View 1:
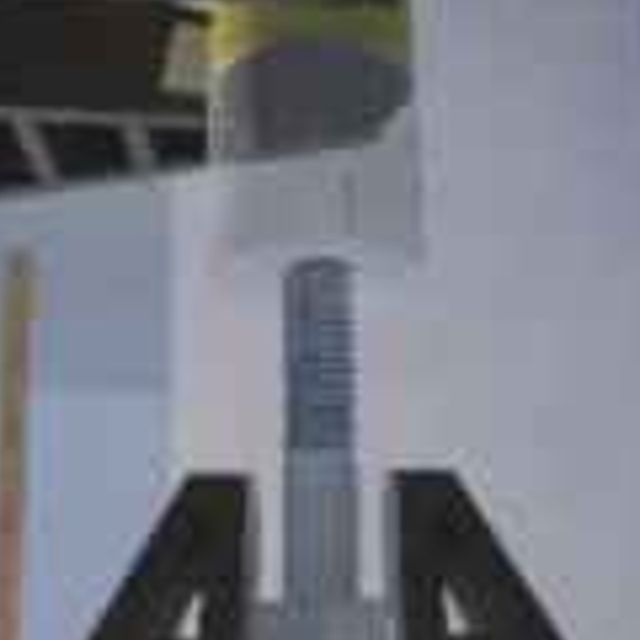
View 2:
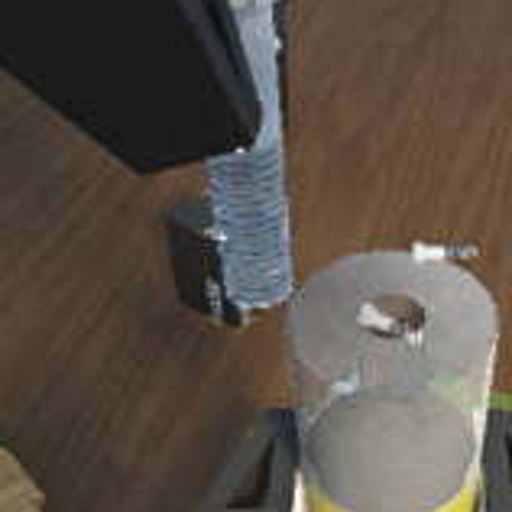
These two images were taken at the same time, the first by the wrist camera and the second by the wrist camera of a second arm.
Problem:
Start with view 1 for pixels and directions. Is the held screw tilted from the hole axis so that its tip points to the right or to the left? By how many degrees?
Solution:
right, 0.2°
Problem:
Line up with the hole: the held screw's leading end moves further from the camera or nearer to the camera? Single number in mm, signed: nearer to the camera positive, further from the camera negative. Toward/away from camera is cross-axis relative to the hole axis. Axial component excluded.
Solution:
-12
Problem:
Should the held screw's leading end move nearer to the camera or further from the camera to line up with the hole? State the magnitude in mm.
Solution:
further, 12 mm
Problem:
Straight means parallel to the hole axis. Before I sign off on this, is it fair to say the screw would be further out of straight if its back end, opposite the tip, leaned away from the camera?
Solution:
Yes
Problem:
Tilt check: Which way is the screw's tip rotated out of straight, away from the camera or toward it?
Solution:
The tip is rotated 1.6° toward the camera.
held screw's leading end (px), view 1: (317, 267)
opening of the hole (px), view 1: (316, 282)
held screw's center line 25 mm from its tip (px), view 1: (321, 582)
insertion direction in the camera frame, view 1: [-0.02, -0.94, 0.33]
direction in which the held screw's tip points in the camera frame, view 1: [-0.01, -0.95, 0.31]
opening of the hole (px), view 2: (391, 315)
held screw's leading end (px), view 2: (259, 288)
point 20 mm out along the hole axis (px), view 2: (393, 118)
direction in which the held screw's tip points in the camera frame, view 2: [-0.05, 0.74, 0.67]
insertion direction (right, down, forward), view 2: [-0.02, 0.74, 0.67]
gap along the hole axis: 3 mm
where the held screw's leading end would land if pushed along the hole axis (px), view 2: (263, 315)
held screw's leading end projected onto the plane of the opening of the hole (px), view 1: (317, 230)
